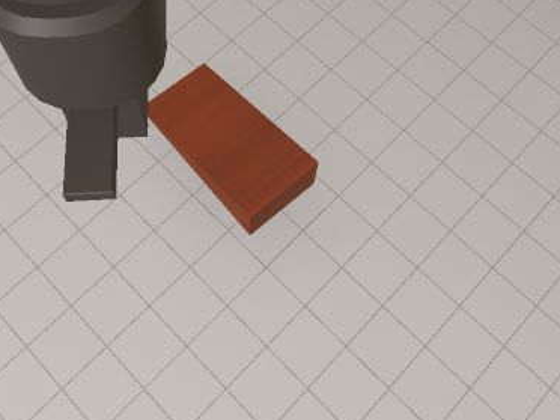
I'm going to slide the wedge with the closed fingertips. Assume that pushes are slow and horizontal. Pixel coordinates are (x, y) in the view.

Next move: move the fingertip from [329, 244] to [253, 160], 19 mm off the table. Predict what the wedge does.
It slides along with almost no turn.
